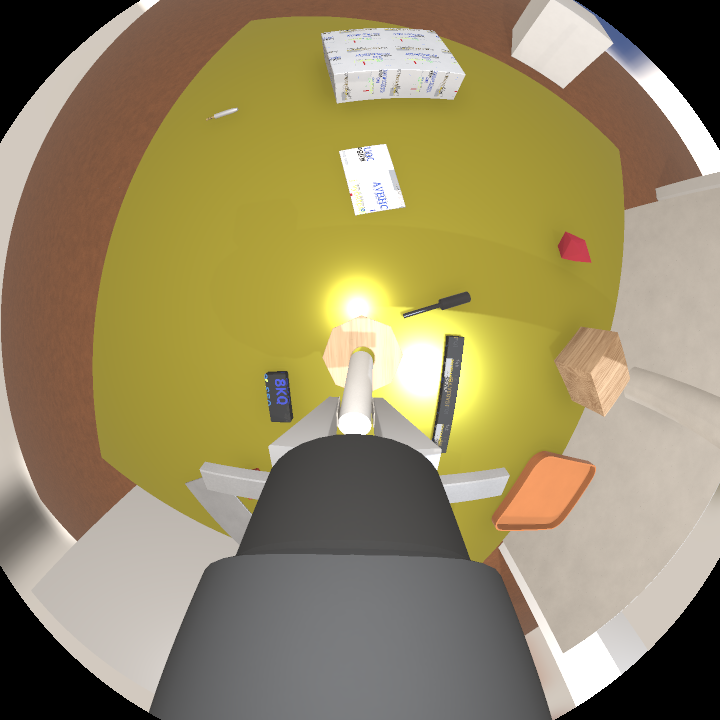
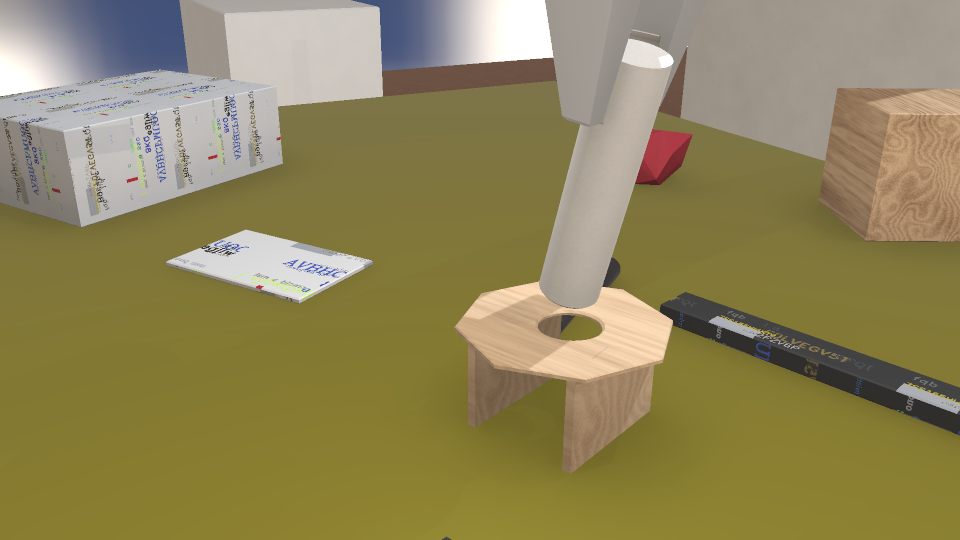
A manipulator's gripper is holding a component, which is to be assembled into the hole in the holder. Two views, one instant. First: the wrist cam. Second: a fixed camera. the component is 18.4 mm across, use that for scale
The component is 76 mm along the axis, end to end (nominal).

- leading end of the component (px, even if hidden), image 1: (361, 361)
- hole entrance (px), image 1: (362, 358)
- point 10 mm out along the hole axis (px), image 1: (363, 360)
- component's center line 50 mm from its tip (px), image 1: (357, 397)
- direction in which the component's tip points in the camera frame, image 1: [0.06, -0.44, 0.90]
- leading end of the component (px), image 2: (568, 291)
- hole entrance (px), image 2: (570, 324)
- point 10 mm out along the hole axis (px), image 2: (571, 295)
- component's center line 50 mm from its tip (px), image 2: (610, 145)
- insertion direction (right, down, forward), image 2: [-0.01, 0.92, 0.39]
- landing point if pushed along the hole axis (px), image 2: (566, 326)
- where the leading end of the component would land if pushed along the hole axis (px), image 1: (361, 358)
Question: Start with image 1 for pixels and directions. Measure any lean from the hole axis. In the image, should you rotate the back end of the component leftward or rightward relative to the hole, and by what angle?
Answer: Rightward, 3°
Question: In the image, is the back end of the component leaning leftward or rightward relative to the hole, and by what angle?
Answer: Leftward, 3°
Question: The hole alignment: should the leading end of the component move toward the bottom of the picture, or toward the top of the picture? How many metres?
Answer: down, 0.0002 m
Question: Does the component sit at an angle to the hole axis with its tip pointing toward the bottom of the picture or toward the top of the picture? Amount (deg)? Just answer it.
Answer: up, 16°
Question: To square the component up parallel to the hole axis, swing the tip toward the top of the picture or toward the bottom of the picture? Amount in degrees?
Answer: down, 16°
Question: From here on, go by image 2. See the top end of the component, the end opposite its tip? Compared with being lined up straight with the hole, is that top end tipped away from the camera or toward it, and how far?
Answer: Toward the camera, 12 degrees.
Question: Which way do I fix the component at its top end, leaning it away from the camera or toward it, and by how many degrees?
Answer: Away from the camera, 12°
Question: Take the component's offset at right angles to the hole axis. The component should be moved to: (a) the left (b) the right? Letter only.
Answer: b
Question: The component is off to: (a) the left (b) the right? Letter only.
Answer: a
